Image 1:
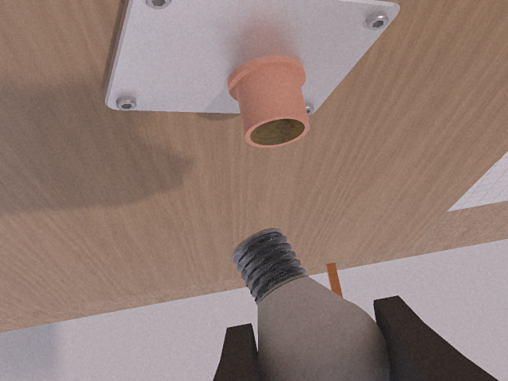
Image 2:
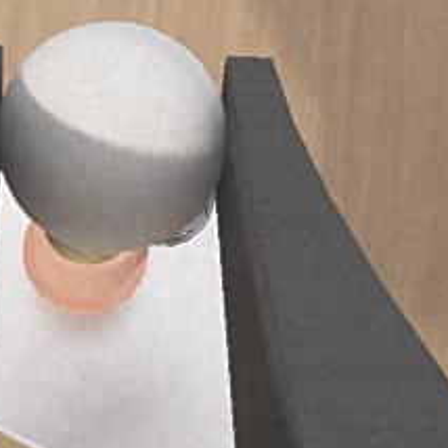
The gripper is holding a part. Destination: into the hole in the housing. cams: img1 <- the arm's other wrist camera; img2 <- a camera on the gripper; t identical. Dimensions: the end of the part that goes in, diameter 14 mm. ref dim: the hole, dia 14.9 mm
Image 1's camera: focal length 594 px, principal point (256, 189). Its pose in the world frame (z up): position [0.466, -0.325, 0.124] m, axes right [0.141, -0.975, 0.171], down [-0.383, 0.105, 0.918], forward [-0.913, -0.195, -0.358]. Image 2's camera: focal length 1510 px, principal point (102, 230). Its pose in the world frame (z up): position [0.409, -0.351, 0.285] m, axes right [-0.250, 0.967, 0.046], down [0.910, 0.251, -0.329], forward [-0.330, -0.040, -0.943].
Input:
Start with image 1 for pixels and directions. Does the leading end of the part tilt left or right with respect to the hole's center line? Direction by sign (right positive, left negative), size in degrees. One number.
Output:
-18
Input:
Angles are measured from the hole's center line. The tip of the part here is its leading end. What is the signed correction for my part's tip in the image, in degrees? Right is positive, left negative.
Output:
18°
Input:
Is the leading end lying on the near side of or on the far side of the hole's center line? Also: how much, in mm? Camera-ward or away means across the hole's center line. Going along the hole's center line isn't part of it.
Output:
7.6 mm to the near side
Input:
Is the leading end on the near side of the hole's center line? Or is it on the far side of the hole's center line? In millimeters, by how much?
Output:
7.6 mm to the near side
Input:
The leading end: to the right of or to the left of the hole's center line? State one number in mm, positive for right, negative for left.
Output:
-10.4
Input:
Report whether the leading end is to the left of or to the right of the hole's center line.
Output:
Left
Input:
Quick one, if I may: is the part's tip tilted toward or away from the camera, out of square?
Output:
Away
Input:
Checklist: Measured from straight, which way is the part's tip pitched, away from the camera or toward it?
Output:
The tip is pitched 6° away from the camera.
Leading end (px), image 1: (256, 243)
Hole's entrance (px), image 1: (277, 132)
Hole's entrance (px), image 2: (88, 221)
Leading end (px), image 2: (169, 199)
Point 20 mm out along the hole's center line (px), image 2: (93, 176)
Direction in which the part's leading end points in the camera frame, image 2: [0.27, 0.23, 0.94]
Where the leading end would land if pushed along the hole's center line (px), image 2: (152, 267)
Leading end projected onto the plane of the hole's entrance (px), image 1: (235, 127)
